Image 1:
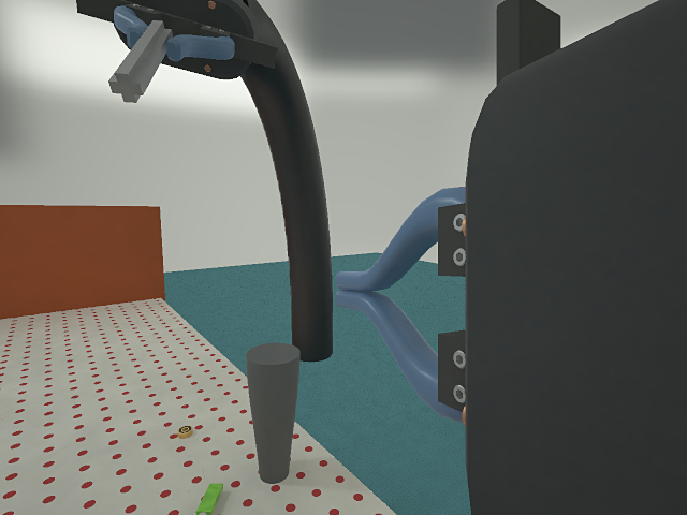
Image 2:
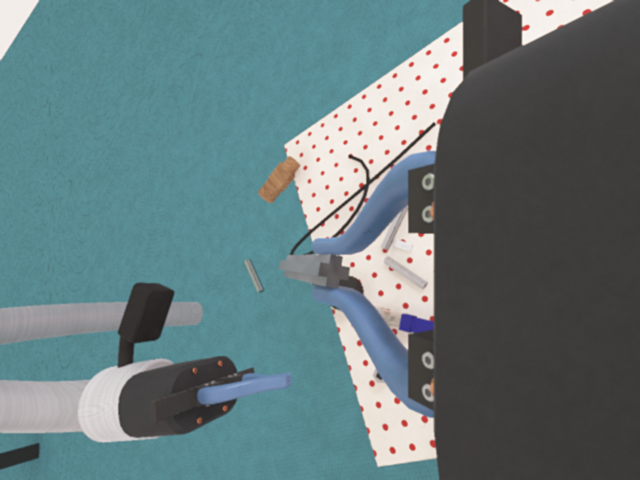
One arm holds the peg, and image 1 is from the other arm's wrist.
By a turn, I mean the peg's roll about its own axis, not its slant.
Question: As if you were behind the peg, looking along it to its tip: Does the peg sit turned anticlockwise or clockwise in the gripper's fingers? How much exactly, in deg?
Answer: Clockwise, 10°
